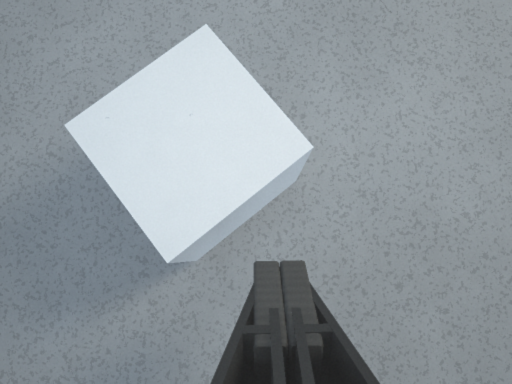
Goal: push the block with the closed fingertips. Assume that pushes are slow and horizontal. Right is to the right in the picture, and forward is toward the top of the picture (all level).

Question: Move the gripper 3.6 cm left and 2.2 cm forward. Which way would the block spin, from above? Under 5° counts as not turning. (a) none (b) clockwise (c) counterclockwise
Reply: b
